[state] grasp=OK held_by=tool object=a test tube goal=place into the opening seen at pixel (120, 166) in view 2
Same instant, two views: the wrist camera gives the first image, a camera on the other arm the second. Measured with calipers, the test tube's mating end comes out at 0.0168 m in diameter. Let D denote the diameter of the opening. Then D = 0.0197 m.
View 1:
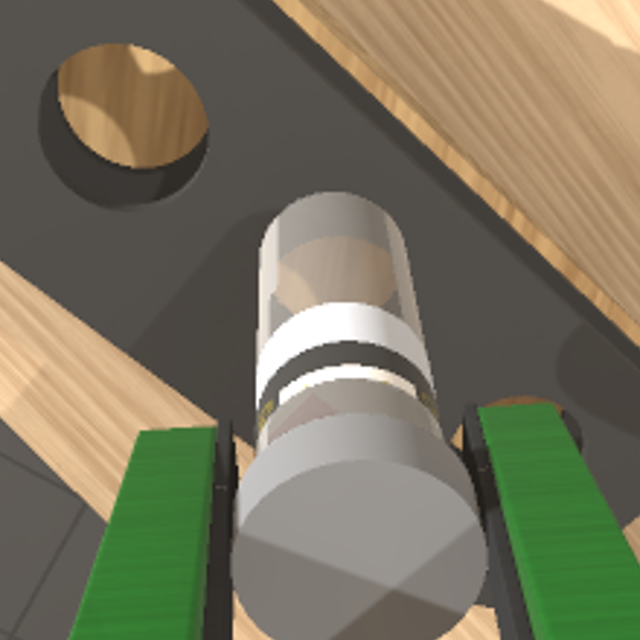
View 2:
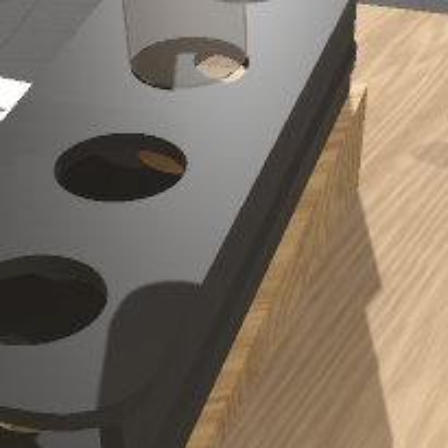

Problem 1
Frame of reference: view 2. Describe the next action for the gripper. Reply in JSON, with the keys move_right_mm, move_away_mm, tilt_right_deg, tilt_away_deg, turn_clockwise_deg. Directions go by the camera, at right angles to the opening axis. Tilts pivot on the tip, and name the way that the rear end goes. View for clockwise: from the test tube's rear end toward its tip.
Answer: {"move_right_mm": -10.5, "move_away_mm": -5.3, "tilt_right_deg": 2, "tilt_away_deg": 1, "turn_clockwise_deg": 0}
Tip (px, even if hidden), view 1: (333, 258)
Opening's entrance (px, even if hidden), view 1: (337, 309)
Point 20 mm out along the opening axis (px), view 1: (344, 381)
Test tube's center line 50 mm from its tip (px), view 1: (354, 507)
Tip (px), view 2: (188, 62)
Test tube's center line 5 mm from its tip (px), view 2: (185, 26)
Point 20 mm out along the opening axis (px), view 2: (108, 25)
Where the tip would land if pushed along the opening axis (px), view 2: (190, 143)
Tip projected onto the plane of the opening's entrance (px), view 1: (329, 221)
